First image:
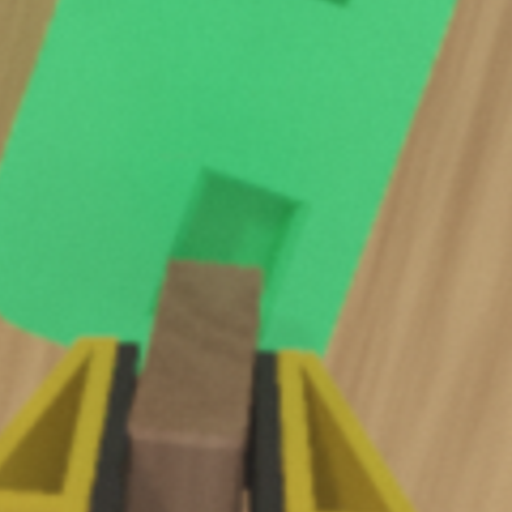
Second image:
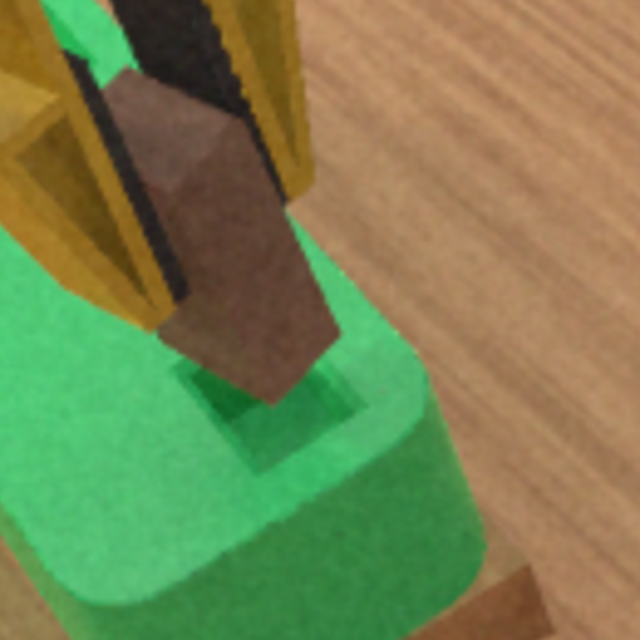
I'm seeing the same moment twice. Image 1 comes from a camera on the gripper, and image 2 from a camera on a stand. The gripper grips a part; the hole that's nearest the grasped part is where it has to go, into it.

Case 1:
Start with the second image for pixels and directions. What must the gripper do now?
Tilt the part's rear end 2.6 deg right, pivoting on its leading end. Twist it 16.3 deg clockwise, as seen from its rear end. Shift the part 3.5 mm farther from the camera. Then guide it straight in.
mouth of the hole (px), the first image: (227, 263)
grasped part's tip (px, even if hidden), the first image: (211, 335)
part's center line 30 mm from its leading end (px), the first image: (183, 507)
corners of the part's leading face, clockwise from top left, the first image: (174, 262), (257, 270), (248, 408), (166, 399)
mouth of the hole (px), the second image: (267, 386)
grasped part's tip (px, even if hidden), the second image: (253, 343)
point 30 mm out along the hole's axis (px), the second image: (184, 191)
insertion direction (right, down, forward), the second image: [0.26, 0.73, 0.63]
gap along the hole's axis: 10.1 mm
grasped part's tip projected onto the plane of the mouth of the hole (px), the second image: (279, 407)
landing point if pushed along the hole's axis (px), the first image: (215, 289)

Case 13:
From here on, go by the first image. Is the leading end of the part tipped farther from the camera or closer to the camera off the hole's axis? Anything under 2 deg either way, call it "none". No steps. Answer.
none
